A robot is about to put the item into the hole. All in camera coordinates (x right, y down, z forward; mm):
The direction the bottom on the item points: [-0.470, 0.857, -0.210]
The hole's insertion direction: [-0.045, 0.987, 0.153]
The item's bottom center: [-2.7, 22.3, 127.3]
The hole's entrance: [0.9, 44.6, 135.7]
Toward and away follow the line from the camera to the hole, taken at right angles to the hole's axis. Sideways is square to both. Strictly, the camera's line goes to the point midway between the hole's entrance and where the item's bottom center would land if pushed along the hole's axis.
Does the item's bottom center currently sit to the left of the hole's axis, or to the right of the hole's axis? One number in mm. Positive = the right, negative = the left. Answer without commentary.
-5
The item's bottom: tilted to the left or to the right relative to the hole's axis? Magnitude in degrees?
25 degrees left
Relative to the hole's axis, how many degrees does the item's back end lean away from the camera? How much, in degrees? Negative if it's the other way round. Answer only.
22
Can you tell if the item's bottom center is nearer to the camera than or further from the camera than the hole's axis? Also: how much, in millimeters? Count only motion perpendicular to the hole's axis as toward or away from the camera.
5 mm nearer
